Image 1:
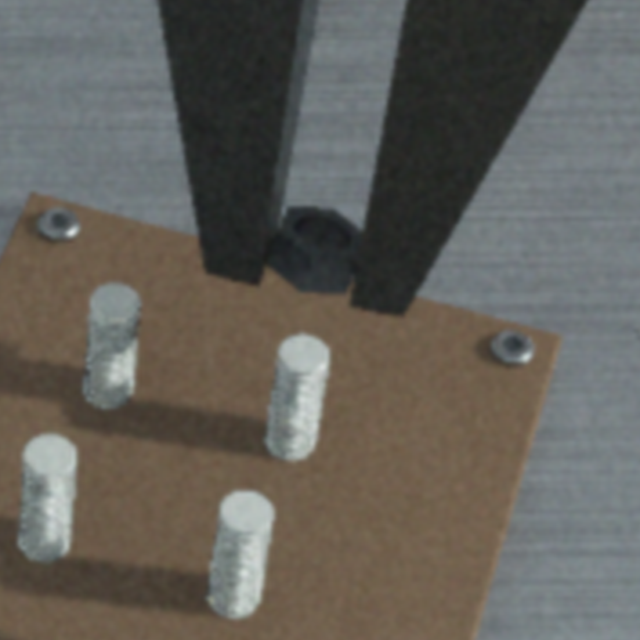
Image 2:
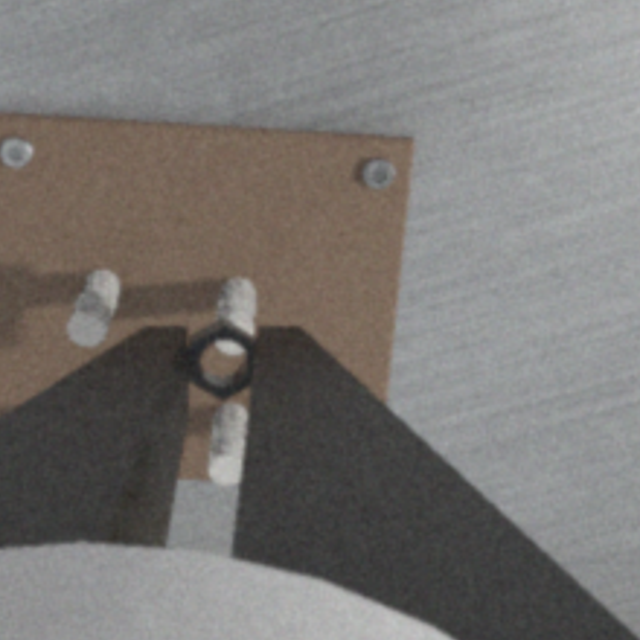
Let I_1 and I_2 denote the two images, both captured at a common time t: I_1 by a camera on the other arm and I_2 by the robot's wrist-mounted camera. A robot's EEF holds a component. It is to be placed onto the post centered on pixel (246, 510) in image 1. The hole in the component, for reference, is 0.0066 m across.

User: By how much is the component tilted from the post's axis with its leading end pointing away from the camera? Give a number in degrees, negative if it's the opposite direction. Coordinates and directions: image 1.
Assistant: -13

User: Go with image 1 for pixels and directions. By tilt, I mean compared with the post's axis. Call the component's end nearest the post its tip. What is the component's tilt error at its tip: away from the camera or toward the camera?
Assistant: The tip is off by 13° toward the camera.

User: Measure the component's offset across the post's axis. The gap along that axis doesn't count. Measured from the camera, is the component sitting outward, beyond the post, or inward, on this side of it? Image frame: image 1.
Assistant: Outward

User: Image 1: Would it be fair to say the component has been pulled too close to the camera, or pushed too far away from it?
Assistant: pushed
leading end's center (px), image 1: [310, 268]
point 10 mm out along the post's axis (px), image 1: [255, 454]
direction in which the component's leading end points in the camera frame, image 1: [-0.22, 0.76, 0.61]
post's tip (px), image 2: [226, 470]
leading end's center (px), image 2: [221, 354]
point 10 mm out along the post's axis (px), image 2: [223, 507]
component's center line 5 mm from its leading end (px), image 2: [224, 363]
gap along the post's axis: 10.8 mm
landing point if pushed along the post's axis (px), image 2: [225, 320]
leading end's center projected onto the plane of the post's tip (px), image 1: [299, 331]

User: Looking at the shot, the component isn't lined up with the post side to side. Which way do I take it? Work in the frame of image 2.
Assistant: Right

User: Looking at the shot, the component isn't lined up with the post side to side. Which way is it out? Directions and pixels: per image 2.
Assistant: Left

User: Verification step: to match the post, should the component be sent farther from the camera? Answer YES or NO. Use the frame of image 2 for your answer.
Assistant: YES

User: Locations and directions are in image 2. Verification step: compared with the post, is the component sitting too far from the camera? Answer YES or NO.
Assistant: NO
